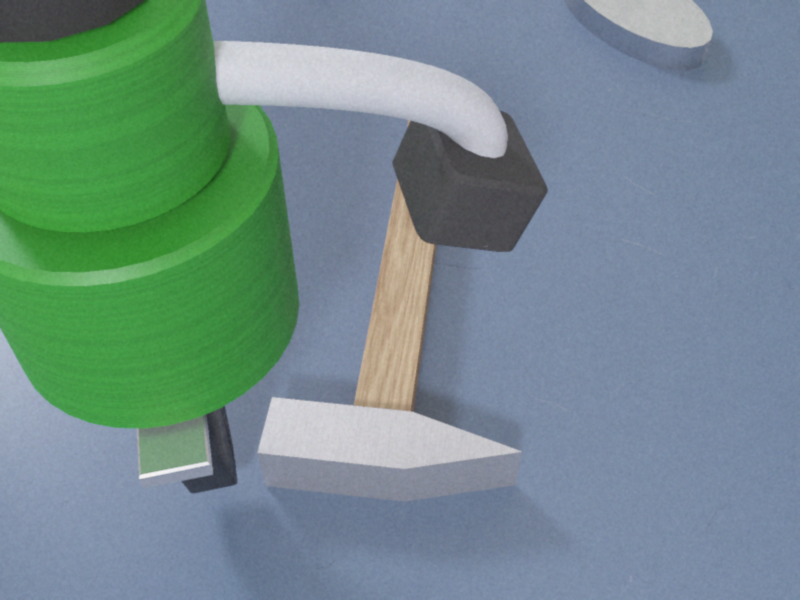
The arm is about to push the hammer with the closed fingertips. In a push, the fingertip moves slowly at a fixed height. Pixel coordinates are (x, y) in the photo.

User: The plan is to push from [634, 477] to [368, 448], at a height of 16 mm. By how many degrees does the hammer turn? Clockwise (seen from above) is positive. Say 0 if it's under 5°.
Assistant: 18
